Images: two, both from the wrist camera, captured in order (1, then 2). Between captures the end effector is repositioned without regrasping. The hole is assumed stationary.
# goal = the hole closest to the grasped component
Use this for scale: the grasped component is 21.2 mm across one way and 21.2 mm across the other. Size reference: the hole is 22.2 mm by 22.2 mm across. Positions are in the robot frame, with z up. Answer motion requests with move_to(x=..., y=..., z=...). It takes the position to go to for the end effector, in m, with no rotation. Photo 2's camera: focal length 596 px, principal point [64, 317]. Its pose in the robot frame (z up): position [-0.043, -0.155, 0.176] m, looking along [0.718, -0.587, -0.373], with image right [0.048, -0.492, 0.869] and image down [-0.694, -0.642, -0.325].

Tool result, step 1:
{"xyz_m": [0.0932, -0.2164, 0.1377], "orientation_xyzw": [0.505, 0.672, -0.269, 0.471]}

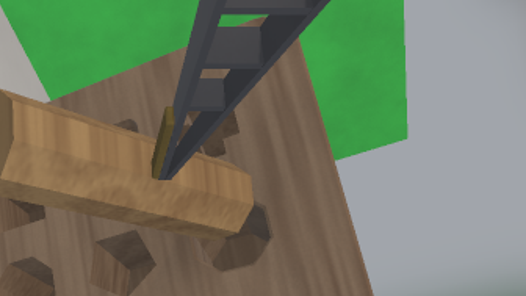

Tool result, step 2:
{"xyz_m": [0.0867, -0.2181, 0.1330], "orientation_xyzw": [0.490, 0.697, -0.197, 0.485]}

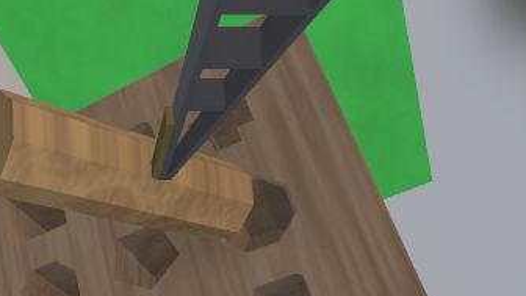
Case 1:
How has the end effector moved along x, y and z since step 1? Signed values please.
[-0.0065, -0.0017, -0.0047]
